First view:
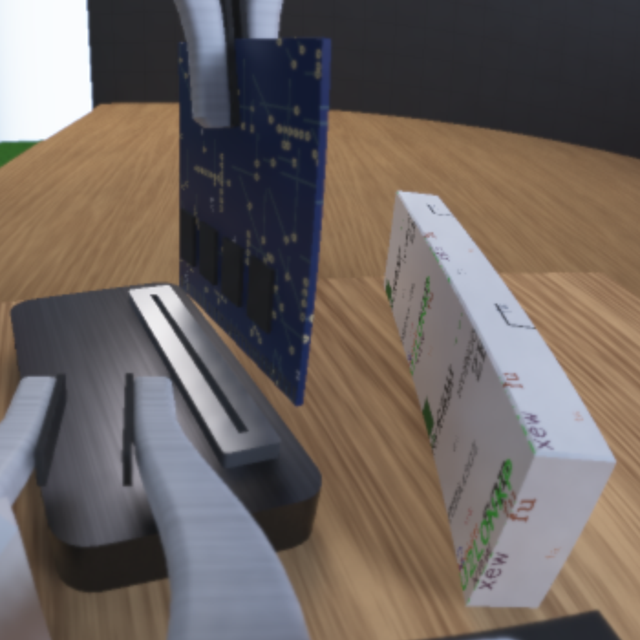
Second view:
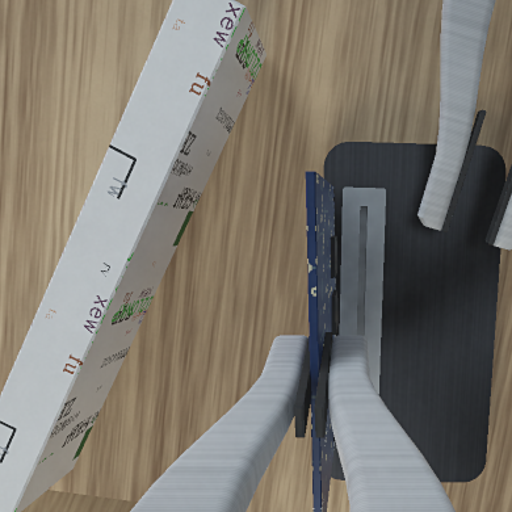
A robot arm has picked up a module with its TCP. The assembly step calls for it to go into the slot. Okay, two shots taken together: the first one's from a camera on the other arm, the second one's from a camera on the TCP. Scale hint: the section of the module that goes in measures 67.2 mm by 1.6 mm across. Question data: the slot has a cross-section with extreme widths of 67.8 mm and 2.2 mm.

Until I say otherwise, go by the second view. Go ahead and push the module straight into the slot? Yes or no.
No. Swing the module's rear end 3 degrees up in the image, pivoting on its leading end. Move the module 8.0 mm right and 4.9 mm down in the image. Then guide it straight in.
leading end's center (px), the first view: (230, 335)
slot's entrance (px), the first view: (190, 350)
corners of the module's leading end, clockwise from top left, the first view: (180, 288), (186, 287), (299, 402), (292, 404)
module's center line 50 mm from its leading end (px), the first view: (237, 117)
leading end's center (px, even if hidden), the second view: (332, 309)
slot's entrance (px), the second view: (360, 324)
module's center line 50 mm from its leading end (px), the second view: (321, 351)
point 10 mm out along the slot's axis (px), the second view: (361, 329)
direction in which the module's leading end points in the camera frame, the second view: [0.01, -0.23, 0.97]
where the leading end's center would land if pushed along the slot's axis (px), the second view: (333, 307)
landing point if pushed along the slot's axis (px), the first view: (229, 355)
